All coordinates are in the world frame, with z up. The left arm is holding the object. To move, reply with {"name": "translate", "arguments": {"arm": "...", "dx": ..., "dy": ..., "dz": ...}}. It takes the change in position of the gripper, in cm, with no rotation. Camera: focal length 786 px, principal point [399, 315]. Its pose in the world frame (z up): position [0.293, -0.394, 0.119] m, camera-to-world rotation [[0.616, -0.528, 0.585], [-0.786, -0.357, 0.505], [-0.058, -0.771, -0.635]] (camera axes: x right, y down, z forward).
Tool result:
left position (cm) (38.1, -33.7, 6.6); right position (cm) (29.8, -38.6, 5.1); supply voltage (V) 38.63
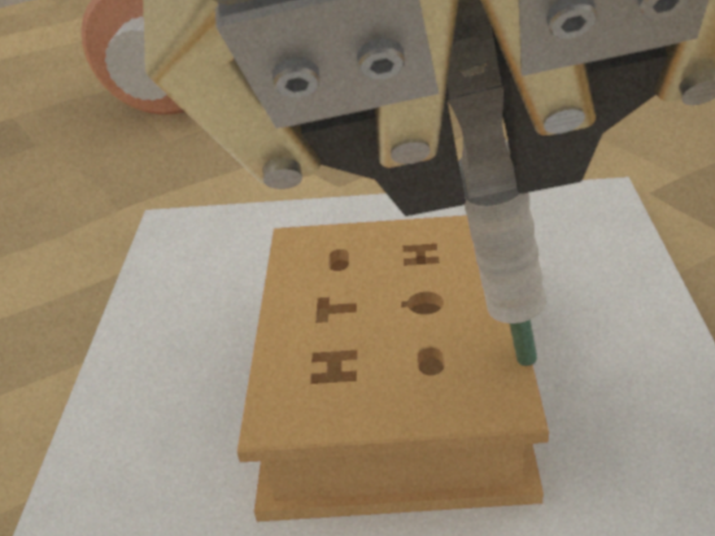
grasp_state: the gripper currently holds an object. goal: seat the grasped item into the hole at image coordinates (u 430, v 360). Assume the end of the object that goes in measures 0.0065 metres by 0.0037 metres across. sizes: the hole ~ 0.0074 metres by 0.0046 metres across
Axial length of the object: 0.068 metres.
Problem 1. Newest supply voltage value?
38.63 V

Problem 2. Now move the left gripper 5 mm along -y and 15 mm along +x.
{"name": "translate", "arguments": {"arm": "left", "dx": 1.5, "dy": -0.5, "dz": 0.0}}
